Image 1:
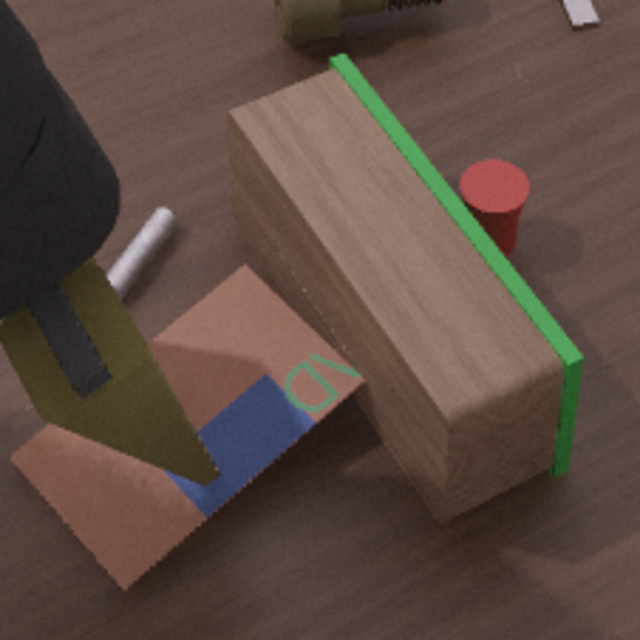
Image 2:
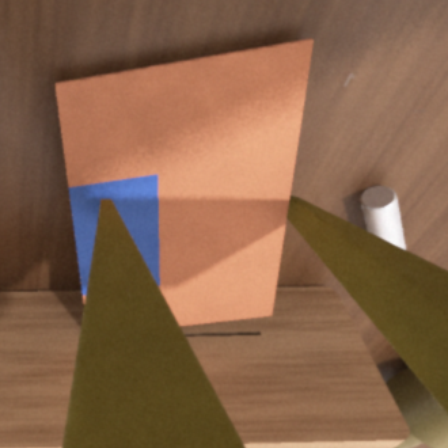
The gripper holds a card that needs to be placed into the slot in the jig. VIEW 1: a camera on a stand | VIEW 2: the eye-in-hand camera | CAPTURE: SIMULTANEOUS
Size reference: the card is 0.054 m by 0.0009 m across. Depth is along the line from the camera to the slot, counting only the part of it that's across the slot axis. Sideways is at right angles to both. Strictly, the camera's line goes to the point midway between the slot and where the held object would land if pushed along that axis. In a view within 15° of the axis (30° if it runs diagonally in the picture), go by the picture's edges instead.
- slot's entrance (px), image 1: (320, 313)
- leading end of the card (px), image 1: (304, 321)
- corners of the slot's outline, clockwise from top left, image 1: (278, 250), (365, 377), (365, 380), (278, 252)
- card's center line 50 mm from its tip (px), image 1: (168, 435)
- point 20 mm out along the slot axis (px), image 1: (259, 341)
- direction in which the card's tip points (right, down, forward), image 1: [0.74, -0.56, 0.38]
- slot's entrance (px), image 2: (173, 334)
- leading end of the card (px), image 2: (177, 325)
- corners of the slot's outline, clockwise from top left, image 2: (88, 334), (256, 331), (257, 335), (89, 338)
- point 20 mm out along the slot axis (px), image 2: (190, 298)
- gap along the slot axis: 5 mm
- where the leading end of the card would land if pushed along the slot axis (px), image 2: (173, 334)
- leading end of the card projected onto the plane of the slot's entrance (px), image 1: (320, 313)

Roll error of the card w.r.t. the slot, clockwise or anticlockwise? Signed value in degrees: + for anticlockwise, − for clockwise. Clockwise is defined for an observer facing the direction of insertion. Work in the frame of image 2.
-1

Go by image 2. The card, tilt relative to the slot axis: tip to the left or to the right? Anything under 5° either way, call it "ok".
right

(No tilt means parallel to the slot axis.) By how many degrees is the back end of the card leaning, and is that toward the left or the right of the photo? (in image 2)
15°, toward the left.

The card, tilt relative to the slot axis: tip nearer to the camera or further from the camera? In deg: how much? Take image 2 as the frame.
nearer, 2°

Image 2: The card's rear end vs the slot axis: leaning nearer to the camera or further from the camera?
further

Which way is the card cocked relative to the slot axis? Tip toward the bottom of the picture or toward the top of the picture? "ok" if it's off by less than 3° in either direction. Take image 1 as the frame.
up

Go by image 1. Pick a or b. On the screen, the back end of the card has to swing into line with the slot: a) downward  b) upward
b
